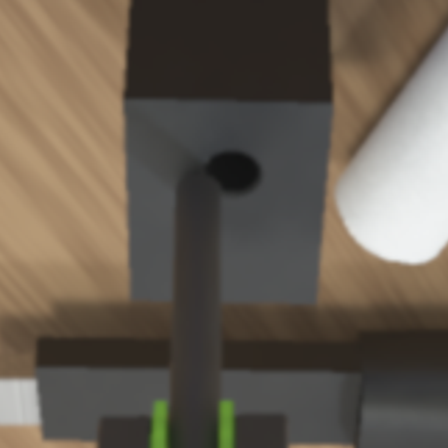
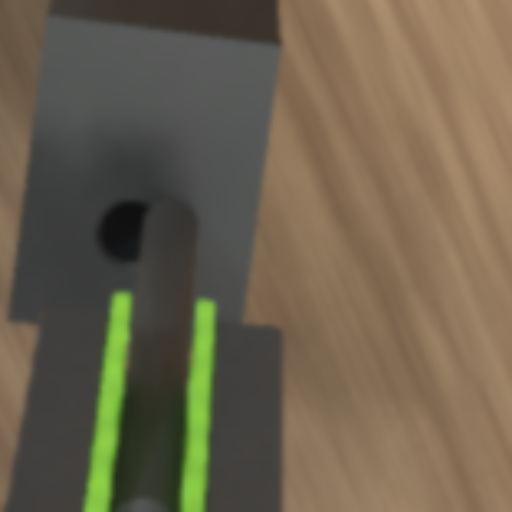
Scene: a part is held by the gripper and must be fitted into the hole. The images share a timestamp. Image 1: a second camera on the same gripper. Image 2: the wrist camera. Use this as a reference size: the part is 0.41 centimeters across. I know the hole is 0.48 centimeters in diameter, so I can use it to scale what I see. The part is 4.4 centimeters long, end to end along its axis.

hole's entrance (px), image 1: [231, 174]
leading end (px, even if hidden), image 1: [198, 187]
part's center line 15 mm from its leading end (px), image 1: [196, 308]
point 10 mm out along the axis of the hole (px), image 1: [231, 253]
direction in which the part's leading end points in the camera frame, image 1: [-0.01, -0.80, 0.61]
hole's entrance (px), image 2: [131, 234]
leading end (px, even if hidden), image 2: [171, 222]
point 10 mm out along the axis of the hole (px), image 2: [124, 289]
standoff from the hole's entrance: 0 mm
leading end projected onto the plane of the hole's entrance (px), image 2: [171, 221]
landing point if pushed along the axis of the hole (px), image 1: [198, 185]

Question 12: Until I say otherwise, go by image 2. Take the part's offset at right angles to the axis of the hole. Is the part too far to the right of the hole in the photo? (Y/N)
Y

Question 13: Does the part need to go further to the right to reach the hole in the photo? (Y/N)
N

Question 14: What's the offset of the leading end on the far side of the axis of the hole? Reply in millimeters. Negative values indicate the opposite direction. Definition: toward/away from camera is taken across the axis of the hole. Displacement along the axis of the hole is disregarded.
-1
